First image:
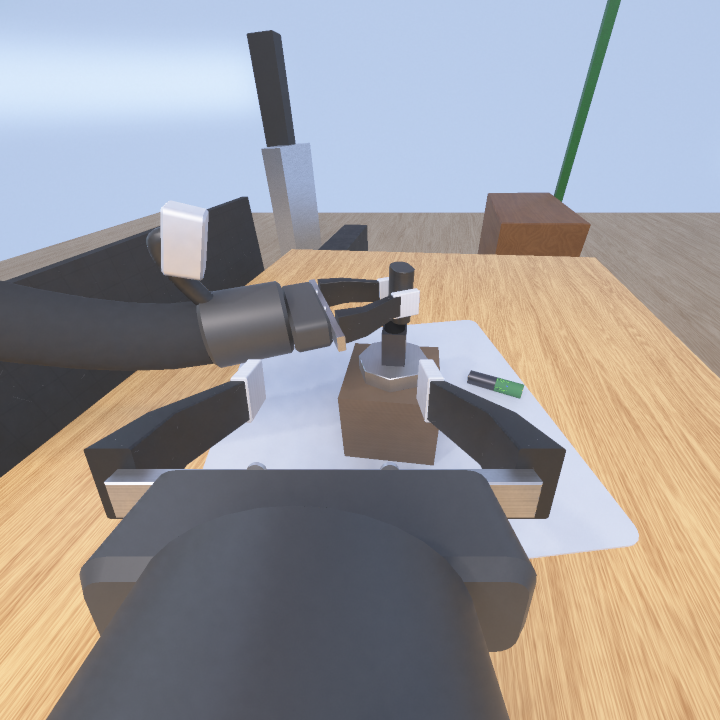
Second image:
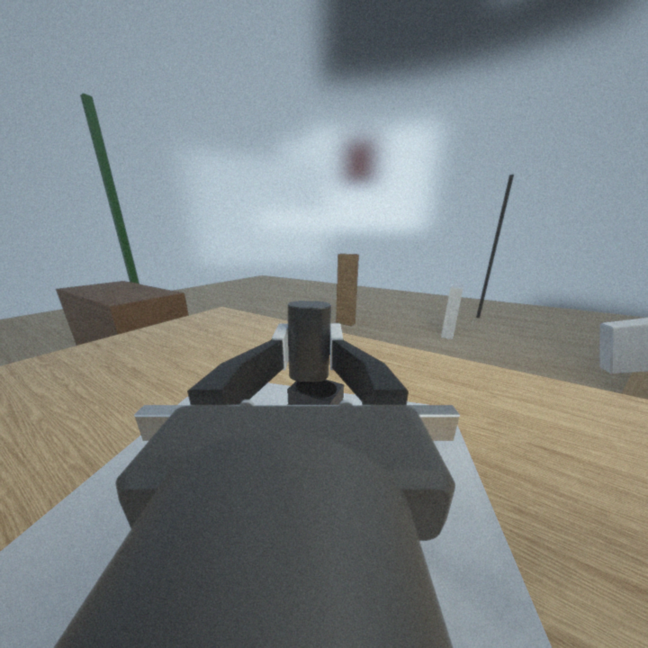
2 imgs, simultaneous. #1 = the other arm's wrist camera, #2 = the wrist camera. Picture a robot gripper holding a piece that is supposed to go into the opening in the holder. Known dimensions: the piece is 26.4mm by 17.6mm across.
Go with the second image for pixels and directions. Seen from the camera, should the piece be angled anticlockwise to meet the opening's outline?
No

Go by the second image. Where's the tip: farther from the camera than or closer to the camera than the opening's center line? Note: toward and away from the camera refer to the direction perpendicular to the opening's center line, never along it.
Farther

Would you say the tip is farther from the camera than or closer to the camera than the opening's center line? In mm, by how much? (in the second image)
6.1 mm farther
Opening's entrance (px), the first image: (394, 326)
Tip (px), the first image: (398, 317)
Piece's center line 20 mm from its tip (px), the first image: (400, 298)
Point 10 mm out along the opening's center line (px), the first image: (395, 316)
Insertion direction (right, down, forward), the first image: [0.05, 0.81, 0.59]
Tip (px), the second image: (308, 375)
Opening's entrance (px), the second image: (316, 386)
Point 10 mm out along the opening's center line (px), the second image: (316, 373)
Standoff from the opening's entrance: 4.7 mm
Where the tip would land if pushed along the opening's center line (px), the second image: (308, 381)
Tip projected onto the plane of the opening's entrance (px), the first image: (398, 322)

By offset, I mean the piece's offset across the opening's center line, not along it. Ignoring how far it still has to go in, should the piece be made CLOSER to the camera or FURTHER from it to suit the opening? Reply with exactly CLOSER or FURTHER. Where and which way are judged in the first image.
CLOSER
